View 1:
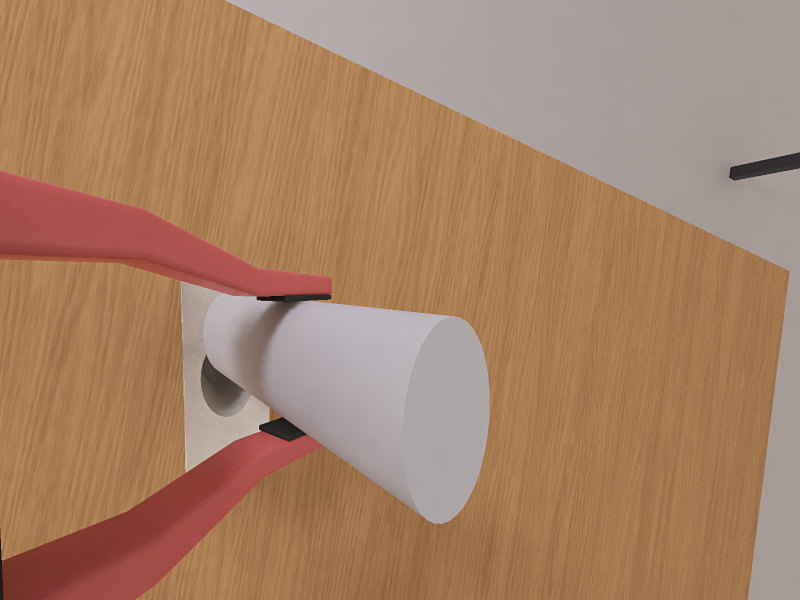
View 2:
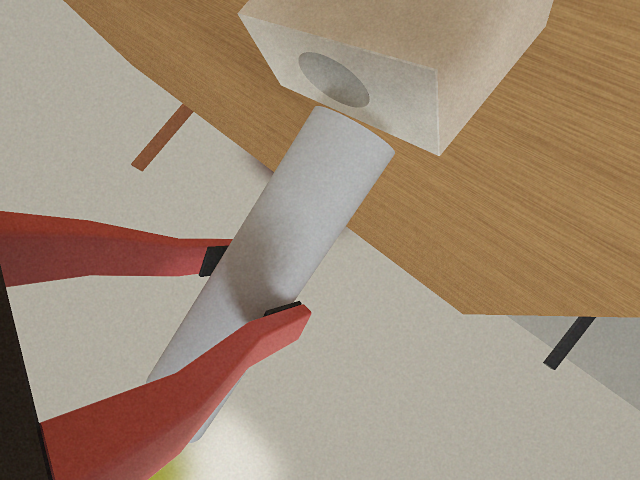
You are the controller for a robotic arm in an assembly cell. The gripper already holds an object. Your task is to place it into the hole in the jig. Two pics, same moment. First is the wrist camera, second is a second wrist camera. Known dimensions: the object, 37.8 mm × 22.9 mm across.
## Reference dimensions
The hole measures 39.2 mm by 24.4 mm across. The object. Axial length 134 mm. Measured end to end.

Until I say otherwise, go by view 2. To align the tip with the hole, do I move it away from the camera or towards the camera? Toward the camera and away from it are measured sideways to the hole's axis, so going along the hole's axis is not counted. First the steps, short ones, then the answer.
View 2: tip at [352, 130], hole at [332, 80]
View 1: tip at [230, 333], hole at [228, 377]
Let g be the gap along the axis, d the offset away from view 2's camera, and s the offset to the right in view 2
s ≈ 17.6 mm
In view 2 it looks 6.2 mm out along the axis: 0.91 g + 0.42 d - 0.03 s = 6.2
In view 1 it looks -18.8 mm out along the axis: 0.24 g + 0.82 d - 0.52 s = -18.8
Solving: g = 14.8 mm, d = -16.1 mm
Answer: away
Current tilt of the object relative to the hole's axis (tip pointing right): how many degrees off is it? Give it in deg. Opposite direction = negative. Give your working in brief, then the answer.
Tip at [352, 130]
50 mm back along its center line: [279, 242]
If it were straight, that would be at [264, 236]
The difference has a component of 18.1 px right
At about 2.69 px/mm, that's 18.1 / 2.69 = 6.7 mm
Its back end leans asin(6.7 / 50) = 8° that way, so its tip points left
Answer: -8
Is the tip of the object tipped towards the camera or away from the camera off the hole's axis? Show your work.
If it were straight, the object would be seen about 69° from end-on
It's seen about 78° from end-on
Its back end leans 78 - 69 = 9° away from the camera, so its tip points towards the camera
Answer: towards
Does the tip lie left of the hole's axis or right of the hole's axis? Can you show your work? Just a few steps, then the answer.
Tip at [352, 130], hole at [332, 80]
Gap along the axis ≈ 14.8 mm
Pushed straight in, it lands at [378, 99]
Its miss has a component of 47.3 px right
Scale that way ≈ 2.69 px/mm
Offset = 47.3 / 2.69 = 17.6 mm
Answer: right
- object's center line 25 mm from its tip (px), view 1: [248, 340]
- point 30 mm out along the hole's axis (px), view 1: [233, 393]
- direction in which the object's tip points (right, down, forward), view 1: [-0.62, -0.05, 0.78]
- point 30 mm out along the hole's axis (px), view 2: [284, 137]
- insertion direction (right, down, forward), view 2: [0.63, -0.77, 0.03]
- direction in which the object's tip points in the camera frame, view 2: [0.55, -0.82, -0.15]
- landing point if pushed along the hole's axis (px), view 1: [228, 329]
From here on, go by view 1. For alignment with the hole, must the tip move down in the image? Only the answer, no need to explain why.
yes
